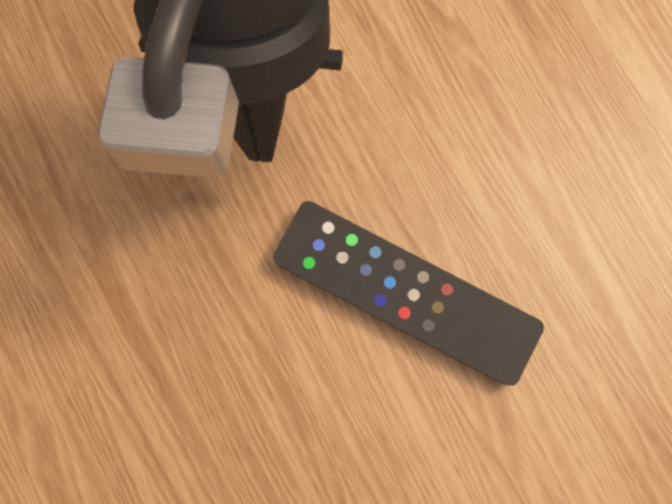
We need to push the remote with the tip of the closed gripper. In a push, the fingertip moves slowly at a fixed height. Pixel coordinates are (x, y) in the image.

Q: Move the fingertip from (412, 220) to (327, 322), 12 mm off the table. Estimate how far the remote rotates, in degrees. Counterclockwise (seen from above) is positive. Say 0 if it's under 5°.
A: 38
